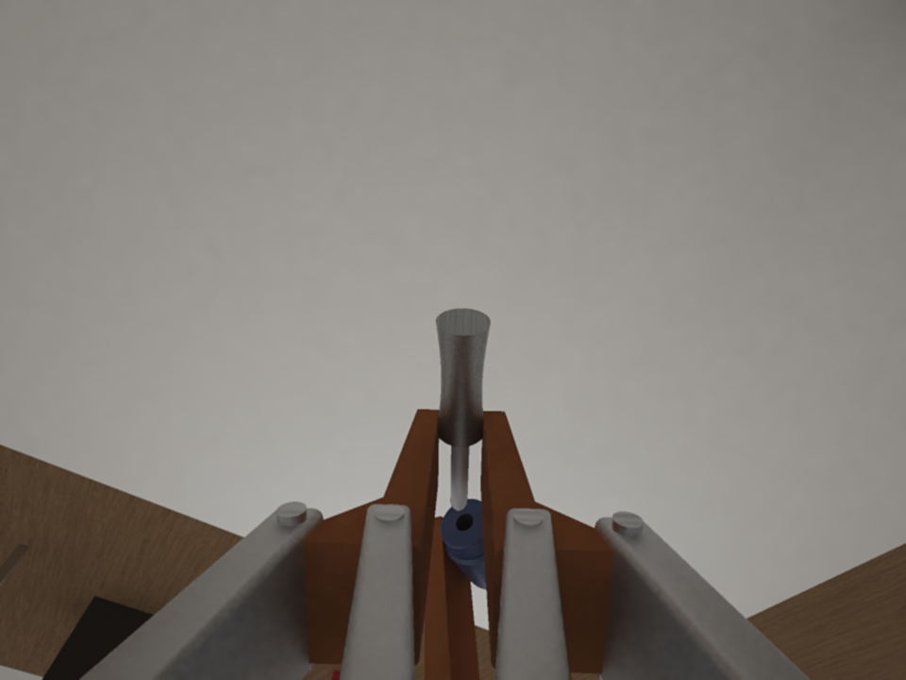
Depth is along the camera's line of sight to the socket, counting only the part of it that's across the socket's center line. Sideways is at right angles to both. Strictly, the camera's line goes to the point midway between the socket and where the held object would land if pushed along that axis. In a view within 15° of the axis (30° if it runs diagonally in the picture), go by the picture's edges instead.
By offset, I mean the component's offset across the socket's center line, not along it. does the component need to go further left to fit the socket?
yes
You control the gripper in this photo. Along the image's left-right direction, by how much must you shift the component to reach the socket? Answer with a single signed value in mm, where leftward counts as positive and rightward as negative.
+1.0 mm
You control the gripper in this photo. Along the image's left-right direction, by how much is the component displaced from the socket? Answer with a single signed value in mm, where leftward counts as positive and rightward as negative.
-1.0 mm
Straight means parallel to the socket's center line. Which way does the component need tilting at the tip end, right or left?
Right
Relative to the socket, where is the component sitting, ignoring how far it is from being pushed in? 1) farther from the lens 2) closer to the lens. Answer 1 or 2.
2
